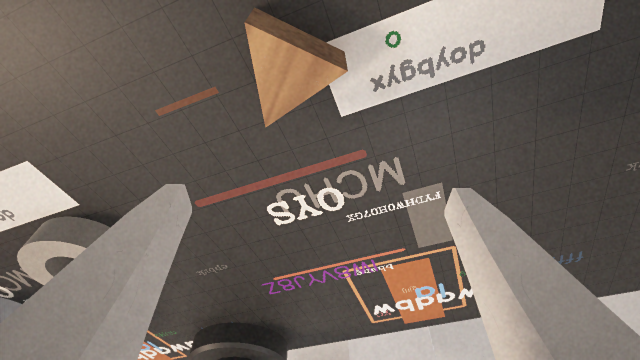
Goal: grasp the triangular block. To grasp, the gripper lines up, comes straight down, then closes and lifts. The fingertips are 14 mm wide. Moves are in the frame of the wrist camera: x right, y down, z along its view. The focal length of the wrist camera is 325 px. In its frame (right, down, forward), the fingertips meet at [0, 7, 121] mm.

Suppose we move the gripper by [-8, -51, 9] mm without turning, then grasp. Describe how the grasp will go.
It's held firmly, and lifts cleanly.

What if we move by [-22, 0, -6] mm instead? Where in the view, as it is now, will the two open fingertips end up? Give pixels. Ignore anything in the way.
[118, 197] and [392, 200]
